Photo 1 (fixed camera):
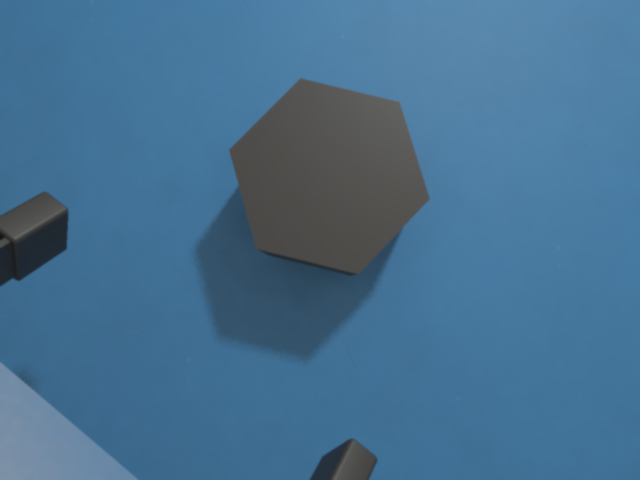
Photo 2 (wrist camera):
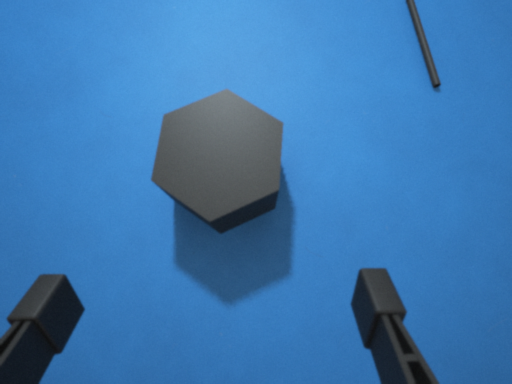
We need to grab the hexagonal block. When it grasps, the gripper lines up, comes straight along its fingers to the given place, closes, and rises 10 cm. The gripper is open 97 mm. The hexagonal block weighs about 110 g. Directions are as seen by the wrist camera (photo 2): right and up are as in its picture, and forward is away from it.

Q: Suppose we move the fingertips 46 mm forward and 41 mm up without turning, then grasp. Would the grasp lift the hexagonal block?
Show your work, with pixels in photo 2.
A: Open fingertips: (132, 180) and (324, 176)
Their height above the table: 29 mm
Way in: clear.
The fingers overlap it by 24 mm from their tips.
Width at the pads: 61 mm
Once gripped, the pads press on it head-on.
Weight: about 110 g
Center of mass: (223, 165)
The pads can hold that.
Answer: Yes.
